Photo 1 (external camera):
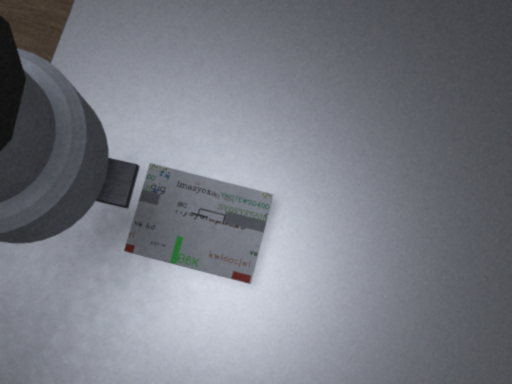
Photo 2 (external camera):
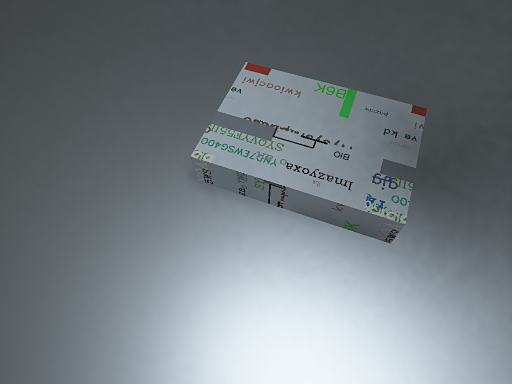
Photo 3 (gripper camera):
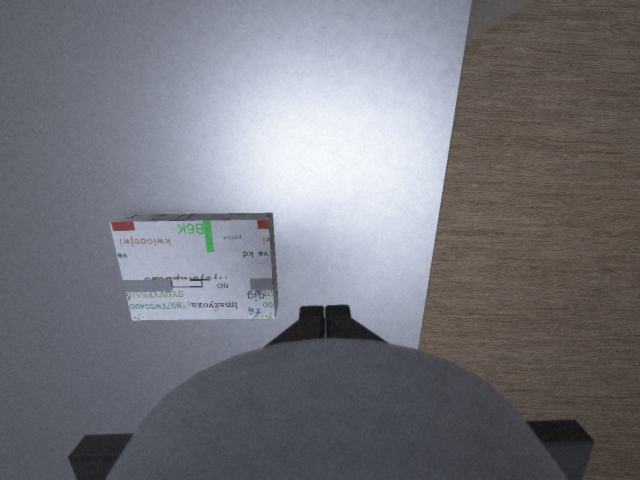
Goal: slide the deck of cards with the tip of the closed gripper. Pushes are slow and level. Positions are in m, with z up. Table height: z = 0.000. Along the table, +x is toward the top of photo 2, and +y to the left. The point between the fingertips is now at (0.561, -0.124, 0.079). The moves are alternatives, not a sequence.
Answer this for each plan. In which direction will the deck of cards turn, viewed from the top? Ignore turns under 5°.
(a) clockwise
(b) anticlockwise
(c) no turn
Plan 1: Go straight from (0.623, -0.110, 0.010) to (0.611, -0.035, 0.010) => b
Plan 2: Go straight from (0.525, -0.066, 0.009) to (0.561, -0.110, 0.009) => b
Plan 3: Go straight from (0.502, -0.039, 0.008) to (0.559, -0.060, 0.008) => b
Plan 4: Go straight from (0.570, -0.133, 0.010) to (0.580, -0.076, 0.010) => c
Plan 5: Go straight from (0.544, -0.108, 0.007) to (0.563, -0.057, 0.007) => a
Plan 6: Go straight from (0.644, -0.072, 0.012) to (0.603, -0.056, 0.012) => c
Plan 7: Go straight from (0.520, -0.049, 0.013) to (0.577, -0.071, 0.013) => b
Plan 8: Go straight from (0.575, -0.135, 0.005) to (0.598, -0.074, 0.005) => b
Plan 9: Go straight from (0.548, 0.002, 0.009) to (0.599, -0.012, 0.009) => a
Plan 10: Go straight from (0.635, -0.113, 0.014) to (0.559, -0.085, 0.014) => a
